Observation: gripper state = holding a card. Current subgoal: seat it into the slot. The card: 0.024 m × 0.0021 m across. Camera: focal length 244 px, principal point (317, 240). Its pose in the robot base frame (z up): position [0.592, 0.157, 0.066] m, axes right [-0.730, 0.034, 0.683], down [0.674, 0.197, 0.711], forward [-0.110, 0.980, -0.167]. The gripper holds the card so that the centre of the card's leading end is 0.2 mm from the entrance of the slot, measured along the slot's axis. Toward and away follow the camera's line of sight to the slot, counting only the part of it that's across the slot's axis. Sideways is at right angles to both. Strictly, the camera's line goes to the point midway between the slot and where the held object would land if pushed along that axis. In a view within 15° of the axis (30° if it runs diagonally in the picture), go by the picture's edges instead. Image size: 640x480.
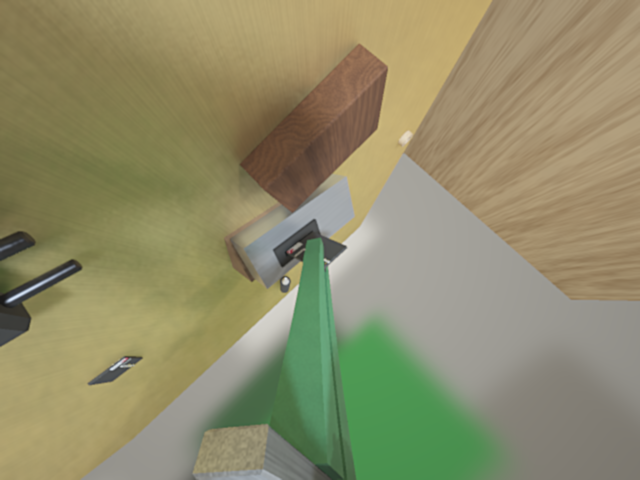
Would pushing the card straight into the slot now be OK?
Yes. It's lined up and straight, so slide it straight in.
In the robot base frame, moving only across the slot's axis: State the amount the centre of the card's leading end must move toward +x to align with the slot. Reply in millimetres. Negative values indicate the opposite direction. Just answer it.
1
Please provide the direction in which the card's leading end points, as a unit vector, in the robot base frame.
[0.21, 0.59, -0.78]
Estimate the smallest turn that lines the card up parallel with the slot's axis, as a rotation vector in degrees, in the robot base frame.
[0, 0, 0]
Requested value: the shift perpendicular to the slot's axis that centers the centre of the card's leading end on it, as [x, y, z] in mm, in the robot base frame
[0.7, 0.0, 0.2]
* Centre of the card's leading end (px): (300, 242)
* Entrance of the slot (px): (299, 243)
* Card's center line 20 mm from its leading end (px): (320, 252)
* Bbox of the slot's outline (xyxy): [284, 230, 314, 256]
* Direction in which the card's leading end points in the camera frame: [-0.67, -0.30, 0.68]
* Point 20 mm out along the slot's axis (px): (319, 253)
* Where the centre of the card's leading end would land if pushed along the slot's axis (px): (300, 242)
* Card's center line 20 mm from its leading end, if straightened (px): (320, 252)
